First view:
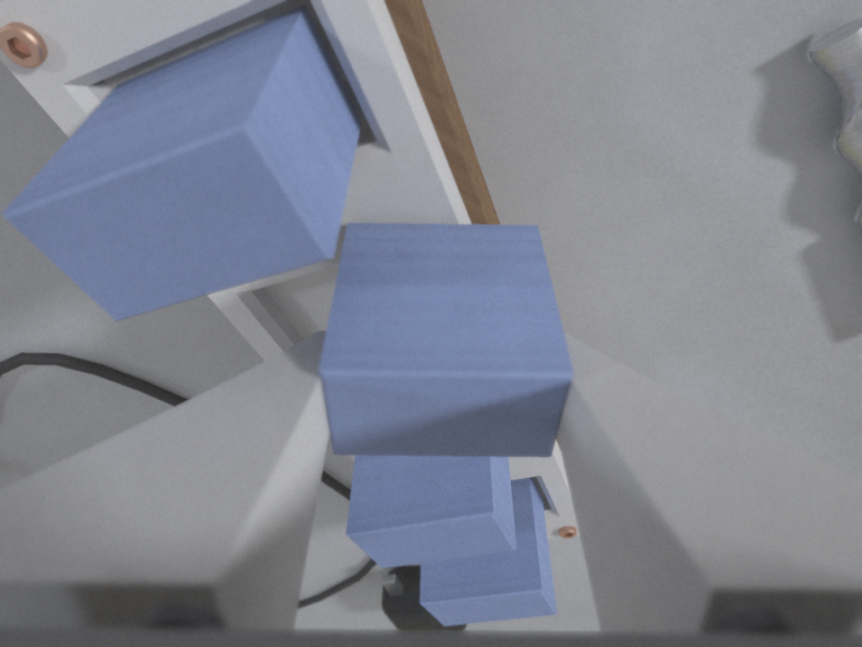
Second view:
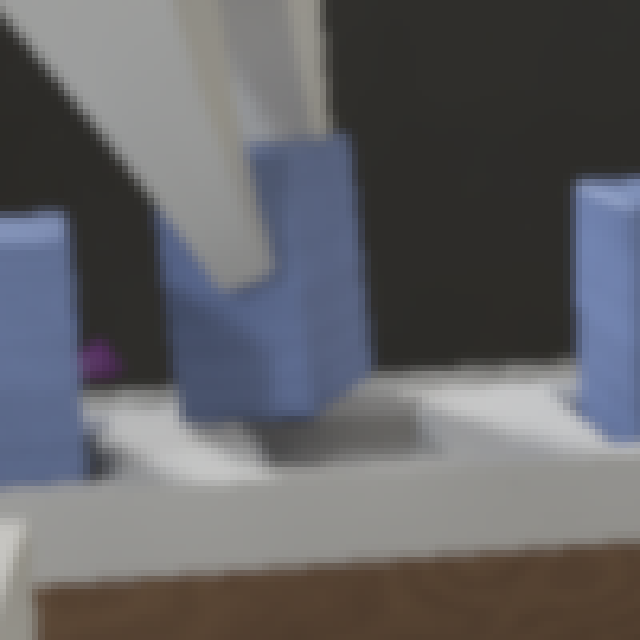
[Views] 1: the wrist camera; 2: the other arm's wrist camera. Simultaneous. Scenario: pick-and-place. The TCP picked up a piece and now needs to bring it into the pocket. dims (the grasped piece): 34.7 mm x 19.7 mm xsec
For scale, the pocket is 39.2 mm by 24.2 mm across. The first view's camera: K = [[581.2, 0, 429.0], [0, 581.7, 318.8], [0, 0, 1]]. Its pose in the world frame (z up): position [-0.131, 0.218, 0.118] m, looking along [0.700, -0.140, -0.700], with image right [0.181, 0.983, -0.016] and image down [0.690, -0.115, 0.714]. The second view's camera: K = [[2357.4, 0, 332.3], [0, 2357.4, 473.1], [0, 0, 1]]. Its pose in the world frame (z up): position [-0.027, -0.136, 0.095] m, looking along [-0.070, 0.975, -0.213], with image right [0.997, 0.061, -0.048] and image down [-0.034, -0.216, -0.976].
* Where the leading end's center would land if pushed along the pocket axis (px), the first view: [441, 262]
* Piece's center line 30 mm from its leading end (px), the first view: [443, 381]
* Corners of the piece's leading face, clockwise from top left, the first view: [351, 223], [533, 226], [521, 302], [358, 300]
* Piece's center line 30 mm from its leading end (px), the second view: [259, 199]
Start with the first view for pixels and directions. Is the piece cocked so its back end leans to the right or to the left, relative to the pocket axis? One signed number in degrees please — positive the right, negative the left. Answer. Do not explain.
0
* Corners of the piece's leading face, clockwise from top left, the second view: [186, 426], [253, 385], [367, 378], [310, 419]
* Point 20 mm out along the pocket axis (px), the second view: [341, 288]
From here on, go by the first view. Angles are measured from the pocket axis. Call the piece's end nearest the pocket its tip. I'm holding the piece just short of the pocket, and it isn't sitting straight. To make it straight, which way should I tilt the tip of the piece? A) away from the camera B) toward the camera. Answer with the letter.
B
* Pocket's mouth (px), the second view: [348, 431]
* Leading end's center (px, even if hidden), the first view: [441, 265]
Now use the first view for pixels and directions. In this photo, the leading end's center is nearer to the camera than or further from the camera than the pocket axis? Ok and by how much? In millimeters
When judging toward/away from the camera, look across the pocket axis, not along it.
Nearer, 16 mm
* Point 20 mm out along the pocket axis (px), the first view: [348, 388]
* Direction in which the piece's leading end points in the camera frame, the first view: [0.00, -0.67, 0.74]
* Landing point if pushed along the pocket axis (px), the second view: [280, 407]
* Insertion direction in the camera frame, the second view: [0.05, 0.98, 0.21]
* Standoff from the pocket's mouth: 1 mm
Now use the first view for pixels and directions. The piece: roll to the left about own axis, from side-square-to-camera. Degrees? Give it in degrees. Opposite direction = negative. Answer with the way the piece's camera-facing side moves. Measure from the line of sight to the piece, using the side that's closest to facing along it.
-2
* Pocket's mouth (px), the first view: [358, 313]
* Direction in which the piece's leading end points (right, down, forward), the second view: [0.10, 0.98, 0.19]
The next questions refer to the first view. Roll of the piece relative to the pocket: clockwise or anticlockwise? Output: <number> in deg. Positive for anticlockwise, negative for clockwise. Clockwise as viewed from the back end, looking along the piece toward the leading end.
-21
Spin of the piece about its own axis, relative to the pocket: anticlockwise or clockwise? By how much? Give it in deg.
Clockwise, 21 degrees
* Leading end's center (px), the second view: [280, 401]
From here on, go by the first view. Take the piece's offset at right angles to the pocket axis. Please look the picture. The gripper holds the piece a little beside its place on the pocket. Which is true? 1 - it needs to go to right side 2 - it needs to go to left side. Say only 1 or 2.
2
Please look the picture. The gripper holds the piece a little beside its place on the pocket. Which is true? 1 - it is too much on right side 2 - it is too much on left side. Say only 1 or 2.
1
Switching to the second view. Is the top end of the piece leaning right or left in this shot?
Left.
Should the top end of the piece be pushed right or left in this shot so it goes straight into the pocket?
Right.
